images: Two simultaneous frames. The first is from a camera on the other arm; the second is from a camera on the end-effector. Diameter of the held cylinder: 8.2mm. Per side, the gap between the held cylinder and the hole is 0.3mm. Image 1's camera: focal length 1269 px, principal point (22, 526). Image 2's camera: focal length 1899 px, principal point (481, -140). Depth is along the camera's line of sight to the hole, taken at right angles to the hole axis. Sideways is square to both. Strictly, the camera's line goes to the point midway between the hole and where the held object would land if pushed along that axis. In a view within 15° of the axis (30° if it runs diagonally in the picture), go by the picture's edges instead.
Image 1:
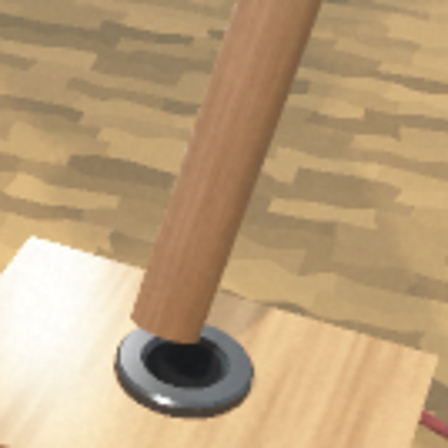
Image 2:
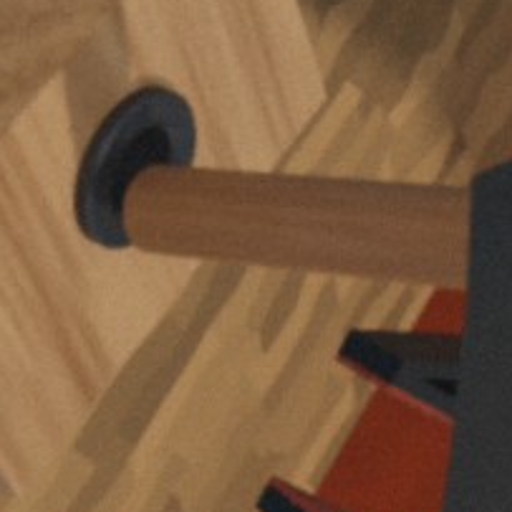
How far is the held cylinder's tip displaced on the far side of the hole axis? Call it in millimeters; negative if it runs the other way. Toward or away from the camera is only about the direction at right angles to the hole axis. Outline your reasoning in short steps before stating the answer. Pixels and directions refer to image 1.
Image 1: leading end at (164, 327), hole at (185, 359)
Image 2: leading end at (156, 209), hole at (146, 171)
Let g be the gap along the axis, d the offset away from image 1's camera, and s the offset to the right in image 1
s ≈ -2.9 mm
In image 1 it looks 3.1 mm out along the axis: 0.79 g + 0.61 d + 0.01 s = 3.1
In image 2 it looks 2.3 mm out along the axis: 0.84 g - 0.52 d + 0.13 s = 2.3
Solving: g = 3.5 mm, d = 0.6 mm
Final answer: +0.6
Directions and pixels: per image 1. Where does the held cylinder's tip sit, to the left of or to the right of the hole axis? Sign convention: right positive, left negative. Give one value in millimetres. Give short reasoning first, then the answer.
Leading end at (164, 327), hole at (185, 359)
Gap along the axis ≈ 3.5 mm
Pushed straight in, it lands at (160, 352)
Its miss has a component of 25.7 px left
Scale that way ≈ 8.85 px/mm
Offset = 25.7 / 8.85 = 2.9 mm
Final answer: -2.9
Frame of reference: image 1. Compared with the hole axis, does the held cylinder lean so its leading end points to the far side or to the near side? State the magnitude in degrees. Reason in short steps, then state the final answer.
If it were straight, the held cylinder would be seen about 54° from end-on
It's seen about 73° from end-on
Its rear end leans 73 - 54 = 19° to the far side, so its leading end points to the near side
Final answer: 19° to the near side
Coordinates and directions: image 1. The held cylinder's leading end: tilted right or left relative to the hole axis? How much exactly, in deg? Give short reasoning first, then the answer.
Leading end at (164, 327)
30 mm back along its center line: (261, 52)
If it were straight, that would be at (209, 70)
The difference has a component of 47.7 px right
At about 10.28 px/mm, that's 47.7 / 10.28 = 4.6 mm
Its rear end leans asin(4.6 / 30) = 9° that way, so its leading end points left
Final answer: 9° left
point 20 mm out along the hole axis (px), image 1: (215, 204)
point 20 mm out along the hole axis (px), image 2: (318, 249)
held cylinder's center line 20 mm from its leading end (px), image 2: (315, 224)
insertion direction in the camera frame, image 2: [-0.85, -0.27, 0.45]
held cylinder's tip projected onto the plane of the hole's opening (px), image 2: (127, 195)
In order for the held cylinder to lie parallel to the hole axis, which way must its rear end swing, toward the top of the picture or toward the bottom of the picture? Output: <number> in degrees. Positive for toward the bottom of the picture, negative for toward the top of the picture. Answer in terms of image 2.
+13
